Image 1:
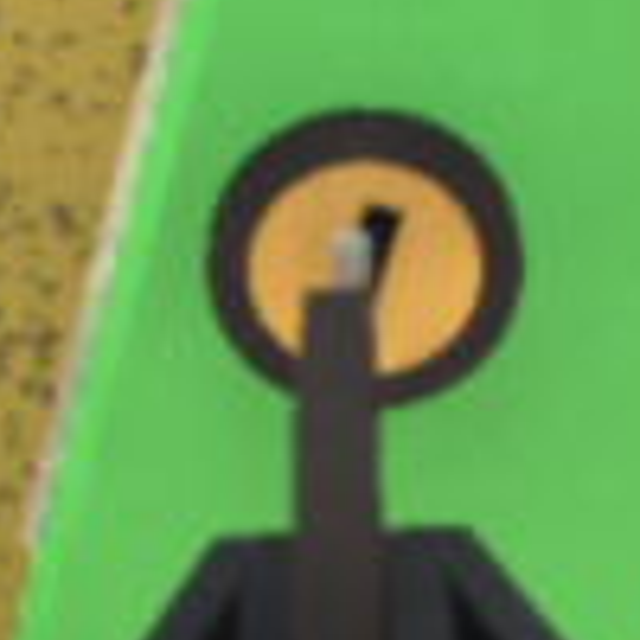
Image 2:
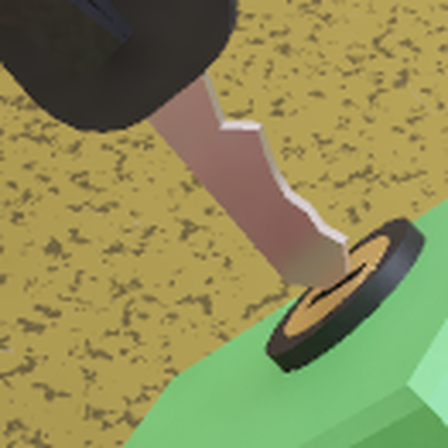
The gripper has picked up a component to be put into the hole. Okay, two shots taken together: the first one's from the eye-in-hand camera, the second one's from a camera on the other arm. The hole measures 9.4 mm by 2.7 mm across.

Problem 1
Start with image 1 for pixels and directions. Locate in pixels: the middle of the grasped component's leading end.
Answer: [353, 266]
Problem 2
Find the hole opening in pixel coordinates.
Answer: [364, 270]
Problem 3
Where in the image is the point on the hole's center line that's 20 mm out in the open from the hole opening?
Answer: [374, 434]
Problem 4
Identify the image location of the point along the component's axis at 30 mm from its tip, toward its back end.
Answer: [349, 509]
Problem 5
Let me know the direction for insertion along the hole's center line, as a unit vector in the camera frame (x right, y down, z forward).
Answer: [0.00, -0.29, 0.96]
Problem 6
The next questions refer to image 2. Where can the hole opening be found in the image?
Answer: [336, 286]
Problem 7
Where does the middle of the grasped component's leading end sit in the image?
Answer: [339, 279]
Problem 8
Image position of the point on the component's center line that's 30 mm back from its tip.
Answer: [153, 60]
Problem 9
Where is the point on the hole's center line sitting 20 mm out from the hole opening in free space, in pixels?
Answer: [205, 149]
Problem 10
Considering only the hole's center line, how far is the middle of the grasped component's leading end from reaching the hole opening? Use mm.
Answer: 0.2 mm
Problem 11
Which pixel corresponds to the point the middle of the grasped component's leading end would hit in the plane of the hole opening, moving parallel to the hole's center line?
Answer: [340, 280]
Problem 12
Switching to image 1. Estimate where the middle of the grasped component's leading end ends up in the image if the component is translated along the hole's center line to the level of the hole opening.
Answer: [353, 264]
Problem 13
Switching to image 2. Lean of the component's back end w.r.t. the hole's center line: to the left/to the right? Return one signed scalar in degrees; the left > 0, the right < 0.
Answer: -3
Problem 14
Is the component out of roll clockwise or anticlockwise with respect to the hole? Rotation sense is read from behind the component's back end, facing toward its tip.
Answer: anticlockwise
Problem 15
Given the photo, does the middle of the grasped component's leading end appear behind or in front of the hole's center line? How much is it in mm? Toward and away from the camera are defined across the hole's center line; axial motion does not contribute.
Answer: behind, 0.4 mm
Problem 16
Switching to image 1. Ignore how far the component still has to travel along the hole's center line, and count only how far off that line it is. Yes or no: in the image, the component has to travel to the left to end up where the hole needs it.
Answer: No
